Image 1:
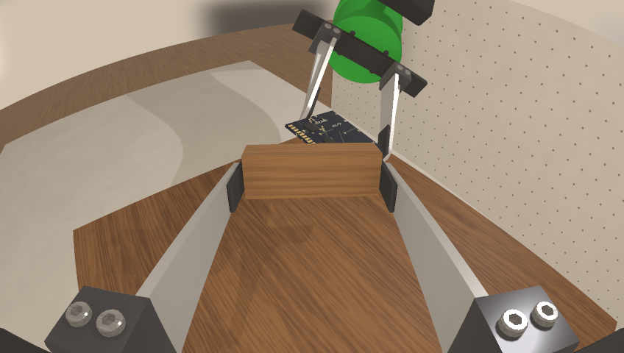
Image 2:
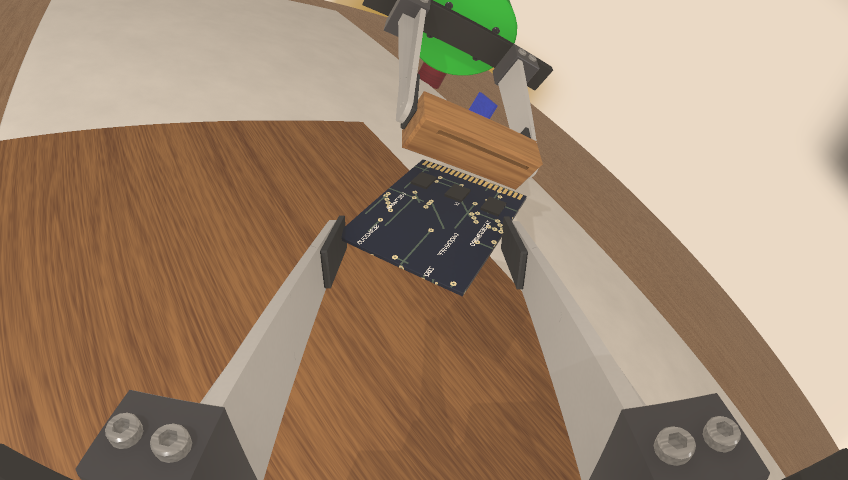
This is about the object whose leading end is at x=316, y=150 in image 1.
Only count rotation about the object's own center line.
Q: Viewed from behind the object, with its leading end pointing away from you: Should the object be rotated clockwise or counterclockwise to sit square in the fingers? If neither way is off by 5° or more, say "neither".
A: neither
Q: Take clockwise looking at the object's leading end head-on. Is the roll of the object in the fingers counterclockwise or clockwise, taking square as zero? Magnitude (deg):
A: Counterclockwise, 3°
